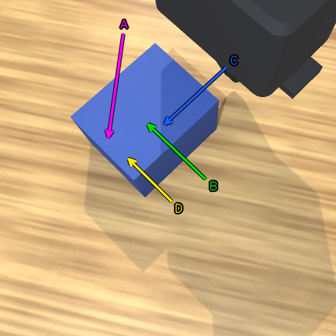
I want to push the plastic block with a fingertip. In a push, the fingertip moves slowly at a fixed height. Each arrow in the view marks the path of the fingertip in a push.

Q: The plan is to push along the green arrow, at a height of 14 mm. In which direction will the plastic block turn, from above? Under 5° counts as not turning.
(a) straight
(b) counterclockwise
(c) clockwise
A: a
